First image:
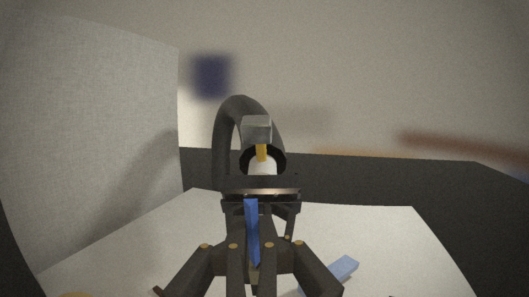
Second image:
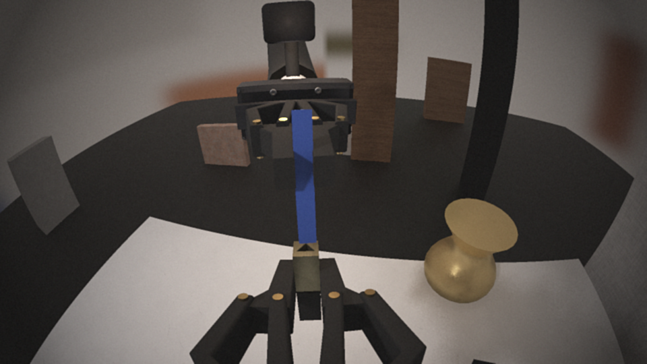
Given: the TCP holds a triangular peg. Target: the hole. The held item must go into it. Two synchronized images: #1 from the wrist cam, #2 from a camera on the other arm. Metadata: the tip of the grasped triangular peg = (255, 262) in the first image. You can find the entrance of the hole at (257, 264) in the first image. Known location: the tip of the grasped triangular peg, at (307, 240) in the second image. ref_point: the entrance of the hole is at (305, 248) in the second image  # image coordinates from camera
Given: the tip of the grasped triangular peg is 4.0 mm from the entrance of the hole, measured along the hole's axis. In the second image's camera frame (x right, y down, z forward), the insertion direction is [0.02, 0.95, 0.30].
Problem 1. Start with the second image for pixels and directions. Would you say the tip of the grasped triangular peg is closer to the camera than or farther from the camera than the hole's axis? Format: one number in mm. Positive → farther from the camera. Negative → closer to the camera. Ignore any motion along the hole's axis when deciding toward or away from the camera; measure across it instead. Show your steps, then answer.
The second image: tip at (307, 240), hole at (305, 248)
The first image: tip at (255, 262), hole at (257, 264)
Let g be the gap along the axis, d the offset away from the second image's camera, and s the offset to the right in the second image
s ≈ 1.2 mm
In the second image it looks 3.9 mm out along the axis: 0.84 g + 0.54 d = 3.9
In the first image it looks 1.6 mm out along the axis: 0.56 g - 0.83 d + 0.06 s = 1.6
Solving: g = 4.1 mm, d = 0.9 mm
Final answer: 0.9
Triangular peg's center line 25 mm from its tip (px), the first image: (253, 243)
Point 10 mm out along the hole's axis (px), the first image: (256, 257)
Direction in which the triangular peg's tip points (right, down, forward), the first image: [0.02, 0.92, 0.39]
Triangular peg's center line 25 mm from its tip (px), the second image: (305, 195)
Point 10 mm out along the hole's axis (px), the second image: (304, 231)
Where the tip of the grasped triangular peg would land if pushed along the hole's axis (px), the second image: (307, 247)
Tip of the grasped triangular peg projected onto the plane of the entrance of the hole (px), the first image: (255, 265)
